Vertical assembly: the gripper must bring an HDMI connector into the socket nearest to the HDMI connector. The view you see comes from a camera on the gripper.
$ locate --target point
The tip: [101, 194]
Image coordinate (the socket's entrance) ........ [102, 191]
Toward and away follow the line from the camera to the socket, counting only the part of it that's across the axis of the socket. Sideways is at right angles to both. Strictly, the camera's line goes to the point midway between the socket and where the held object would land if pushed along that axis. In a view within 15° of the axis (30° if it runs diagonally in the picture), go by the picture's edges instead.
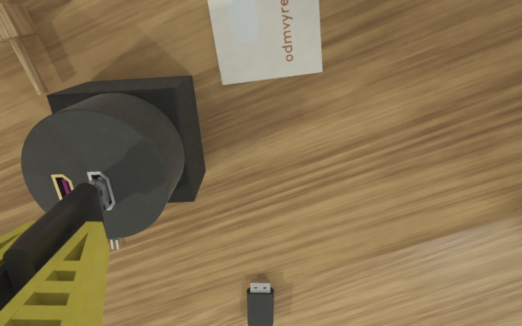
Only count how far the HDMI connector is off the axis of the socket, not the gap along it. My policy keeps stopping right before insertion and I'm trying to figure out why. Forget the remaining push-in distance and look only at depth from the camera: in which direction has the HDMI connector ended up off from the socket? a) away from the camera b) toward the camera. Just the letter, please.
a

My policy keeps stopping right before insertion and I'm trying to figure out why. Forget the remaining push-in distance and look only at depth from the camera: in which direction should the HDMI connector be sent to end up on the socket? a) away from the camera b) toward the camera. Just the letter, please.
b

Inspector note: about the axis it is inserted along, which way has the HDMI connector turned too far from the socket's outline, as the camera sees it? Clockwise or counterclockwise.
clockwise

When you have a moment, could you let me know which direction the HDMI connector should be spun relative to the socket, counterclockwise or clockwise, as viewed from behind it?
Counterclockwise

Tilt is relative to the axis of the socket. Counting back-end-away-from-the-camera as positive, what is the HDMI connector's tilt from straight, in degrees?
-3 degrees

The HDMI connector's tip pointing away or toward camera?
away

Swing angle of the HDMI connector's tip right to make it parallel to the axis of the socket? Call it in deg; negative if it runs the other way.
0

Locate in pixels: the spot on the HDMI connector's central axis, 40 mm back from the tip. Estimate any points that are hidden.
[38, 262]

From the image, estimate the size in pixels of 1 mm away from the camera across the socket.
2.2

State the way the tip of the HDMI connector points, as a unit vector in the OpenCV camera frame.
[-0.03, -0.37, 0.93]

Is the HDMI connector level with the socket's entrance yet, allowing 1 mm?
yes

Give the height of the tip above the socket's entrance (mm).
0 mm

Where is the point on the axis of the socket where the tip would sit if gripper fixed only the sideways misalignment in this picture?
[102, 191]

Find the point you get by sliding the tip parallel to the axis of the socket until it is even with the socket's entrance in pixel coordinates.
[102, 194]
